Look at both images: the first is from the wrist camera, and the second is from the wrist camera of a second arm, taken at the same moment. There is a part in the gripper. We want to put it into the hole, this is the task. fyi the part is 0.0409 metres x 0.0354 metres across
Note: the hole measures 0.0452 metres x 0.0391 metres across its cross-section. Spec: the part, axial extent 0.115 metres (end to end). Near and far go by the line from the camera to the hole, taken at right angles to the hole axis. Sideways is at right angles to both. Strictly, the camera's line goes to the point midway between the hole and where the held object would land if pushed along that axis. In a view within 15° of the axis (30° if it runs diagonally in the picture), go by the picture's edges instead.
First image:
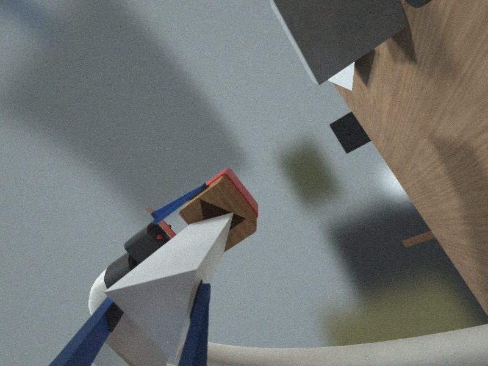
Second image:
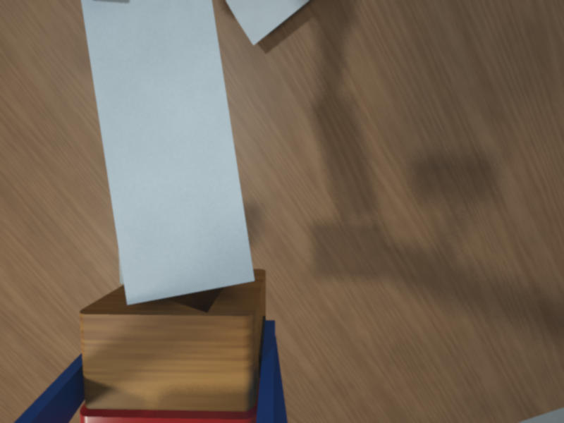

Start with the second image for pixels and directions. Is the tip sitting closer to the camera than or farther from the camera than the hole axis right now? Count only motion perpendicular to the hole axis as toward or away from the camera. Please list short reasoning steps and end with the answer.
The second image: tip at (198, 283), hole at (191, 286)
The first image: tip at (215, 230), hole at (217, 221)
Let g be the gap along the axis, d the offset away from the second image's camera, and s the offset to the right in the second image
s ≈ 2.8 mm
In the second image it looks 0.7 mm out along the axis: 0.94 g + 0.33 d = 0.7
In the first image it looks 8.5 mm out along the axis: 0.43 g - 0.88 d + 0.19 s = 8.5
Solving: g = 3.3 mm, d = -7.4 mm
Answer: closer
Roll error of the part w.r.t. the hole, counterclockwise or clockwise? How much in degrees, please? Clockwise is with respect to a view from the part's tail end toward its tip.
40° counterclockwise
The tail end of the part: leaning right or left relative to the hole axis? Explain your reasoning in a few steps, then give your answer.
Tip at (198, 283)
50 mm back along its center line: (178, 151)
If it were straight, that would be at (195, 147)
The difference has a component of 17.5 px left
At about 2.9 px/mm, that's 17.5 / 2.9 = 6.0 mm
Its tail end leans asin(6.0 / 50) = 7° that way, so its tip points right
Answer: left
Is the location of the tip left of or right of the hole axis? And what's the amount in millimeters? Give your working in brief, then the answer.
Tip at (198, 283), hole at (191, 286)
Gap along the axis ≈ 3.3 mm
Pushed straight in, it lands at (198, 292)
Its miss has a component of 7.6 px right
Scale that way ≈ 2.74 px/mm
Offset = 7.6 / 2.74 = 2.8 mm
Answer: 2.8 mm right
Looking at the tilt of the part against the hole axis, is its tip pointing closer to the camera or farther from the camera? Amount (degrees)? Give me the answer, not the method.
7° closer
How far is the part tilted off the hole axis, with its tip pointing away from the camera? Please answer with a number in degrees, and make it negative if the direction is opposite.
-7
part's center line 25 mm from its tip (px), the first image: (209, 239)
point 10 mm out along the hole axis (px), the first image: (216, 226)
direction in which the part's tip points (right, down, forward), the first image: [0.08, -0.07, 0.99]
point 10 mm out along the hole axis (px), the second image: (190, 261)
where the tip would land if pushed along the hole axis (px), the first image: (216, 229)
